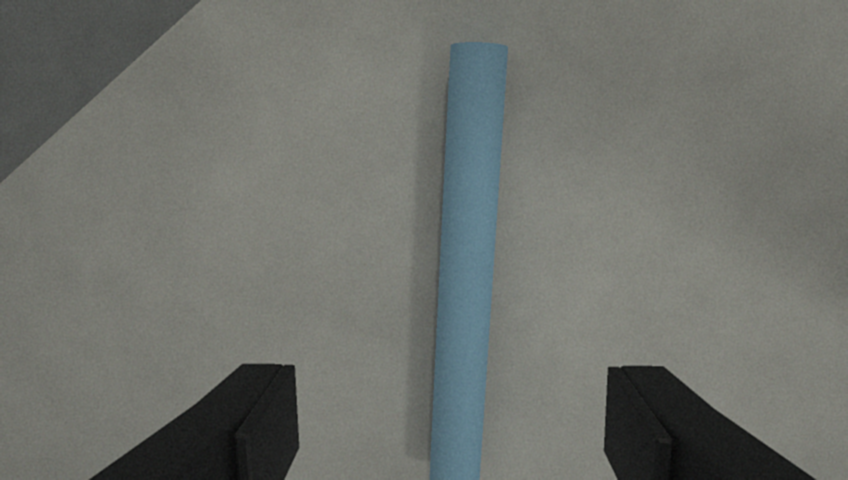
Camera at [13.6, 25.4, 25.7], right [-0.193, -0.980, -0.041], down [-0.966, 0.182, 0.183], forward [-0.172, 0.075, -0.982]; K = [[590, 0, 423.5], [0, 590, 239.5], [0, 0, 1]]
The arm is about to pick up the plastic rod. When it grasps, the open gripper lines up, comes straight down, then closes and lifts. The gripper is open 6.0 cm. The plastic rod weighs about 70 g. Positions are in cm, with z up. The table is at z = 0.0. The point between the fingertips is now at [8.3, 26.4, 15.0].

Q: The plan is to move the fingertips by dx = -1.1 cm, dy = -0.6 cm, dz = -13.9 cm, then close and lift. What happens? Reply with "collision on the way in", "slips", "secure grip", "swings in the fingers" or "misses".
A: secure grip

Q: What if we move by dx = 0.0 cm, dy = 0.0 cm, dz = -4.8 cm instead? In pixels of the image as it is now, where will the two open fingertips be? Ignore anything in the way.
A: [341, 326] and [559, 327]

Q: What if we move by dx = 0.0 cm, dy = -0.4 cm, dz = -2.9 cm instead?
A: [342, 349] and [589, 350]
